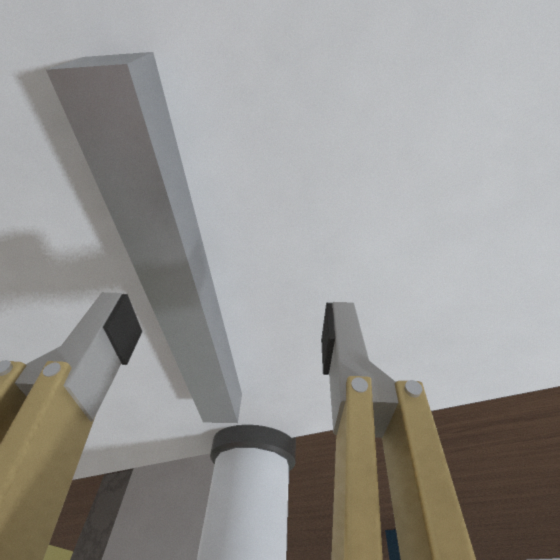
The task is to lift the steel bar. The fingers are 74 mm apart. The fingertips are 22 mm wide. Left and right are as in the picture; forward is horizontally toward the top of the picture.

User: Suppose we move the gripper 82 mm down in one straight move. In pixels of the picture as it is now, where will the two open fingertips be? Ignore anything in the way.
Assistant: (188, 209) and (317, 213)

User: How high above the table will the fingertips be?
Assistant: -12 mm

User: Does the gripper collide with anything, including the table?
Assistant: Yes

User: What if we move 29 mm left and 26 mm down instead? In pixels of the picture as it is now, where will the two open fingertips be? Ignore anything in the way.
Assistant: (95, 268) and (256, 274)

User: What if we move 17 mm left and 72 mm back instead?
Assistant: (142, 404) and (279, 411)
